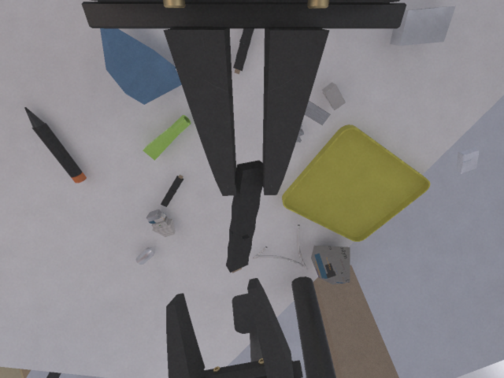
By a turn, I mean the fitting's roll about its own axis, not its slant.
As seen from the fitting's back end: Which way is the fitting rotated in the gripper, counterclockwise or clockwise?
counterclockwise
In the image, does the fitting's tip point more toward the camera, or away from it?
away
